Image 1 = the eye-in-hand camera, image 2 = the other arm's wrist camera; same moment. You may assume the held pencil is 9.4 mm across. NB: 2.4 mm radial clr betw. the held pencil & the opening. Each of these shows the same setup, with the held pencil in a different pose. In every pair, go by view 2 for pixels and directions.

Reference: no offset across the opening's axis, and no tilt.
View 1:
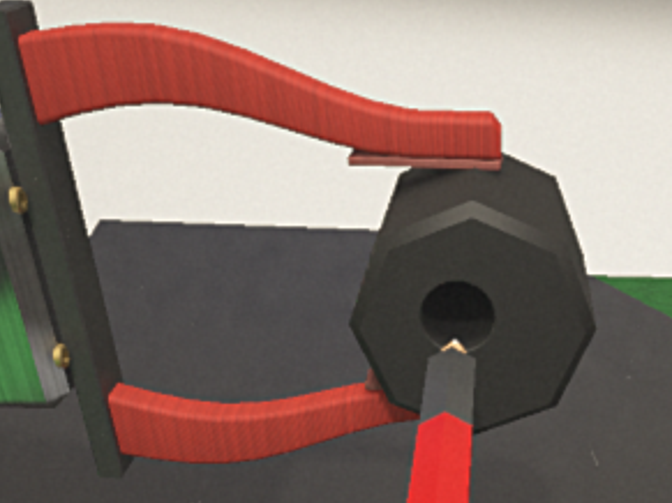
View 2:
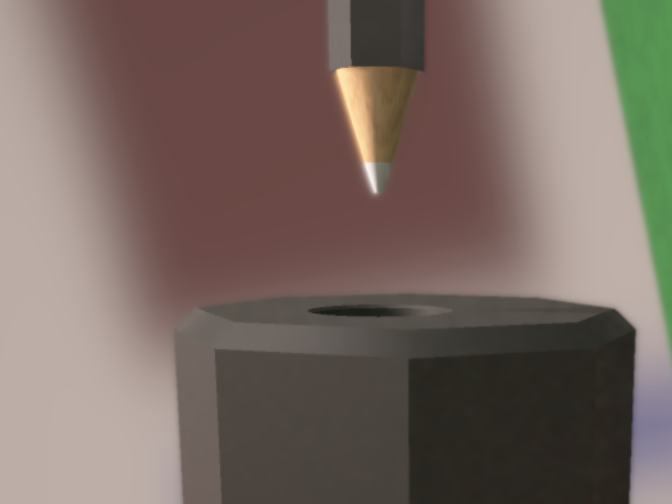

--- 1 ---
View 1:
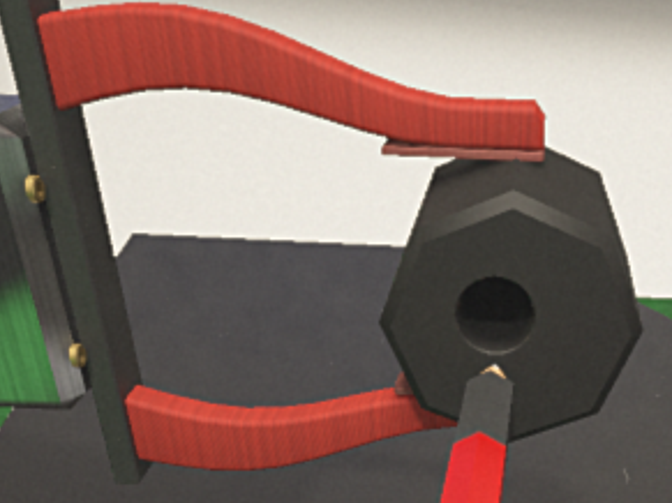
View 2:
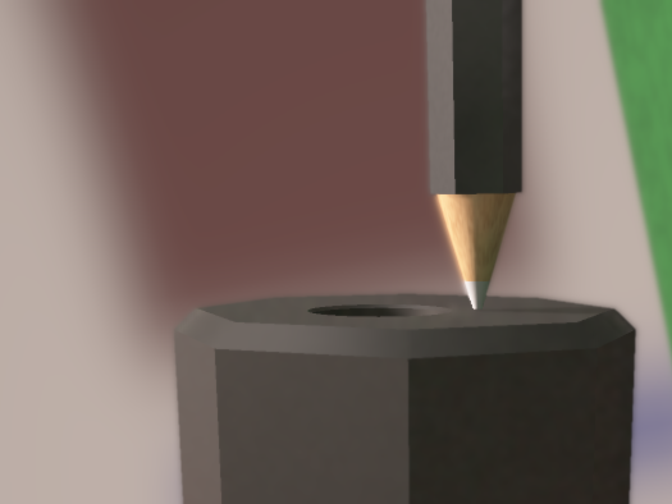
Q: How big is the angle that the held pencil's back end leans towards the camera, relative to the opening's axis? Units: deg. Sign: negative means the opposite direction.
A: +2
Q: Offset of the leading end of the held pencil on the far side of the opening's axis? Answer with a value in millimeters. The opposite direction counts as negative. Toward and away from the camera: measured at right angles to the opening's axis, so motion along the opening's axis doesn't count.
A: +0.2
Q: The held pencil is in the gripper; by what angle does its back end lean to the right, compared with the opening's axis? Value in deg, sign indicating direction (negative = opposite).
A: -1

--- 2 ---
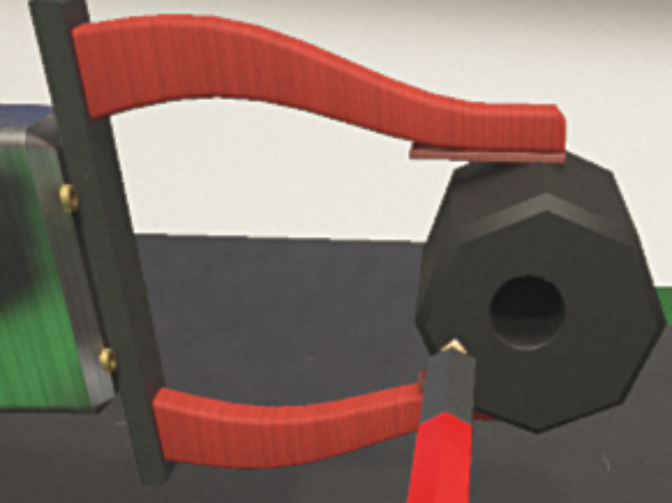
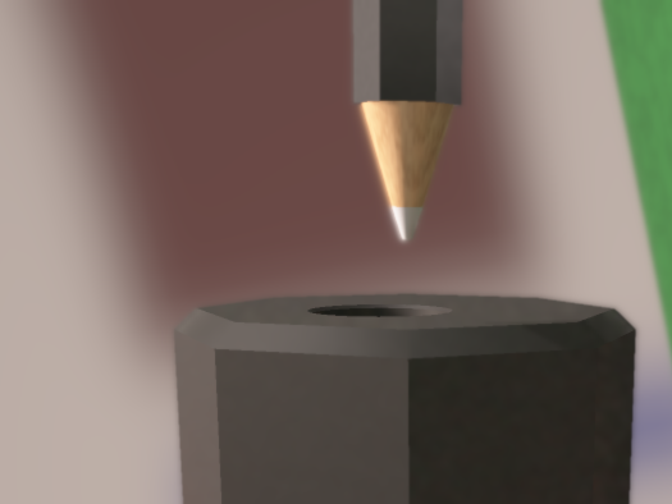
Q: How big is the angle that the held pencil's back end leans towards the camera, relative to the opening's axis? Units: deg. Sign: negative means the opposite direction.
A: +2
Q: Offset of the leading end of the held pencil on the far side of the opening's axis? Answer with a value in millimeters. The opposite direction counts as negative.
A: -13.7
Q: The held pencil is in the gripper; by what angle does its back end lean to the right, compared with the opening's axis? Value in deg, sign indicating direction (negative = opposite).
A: +1
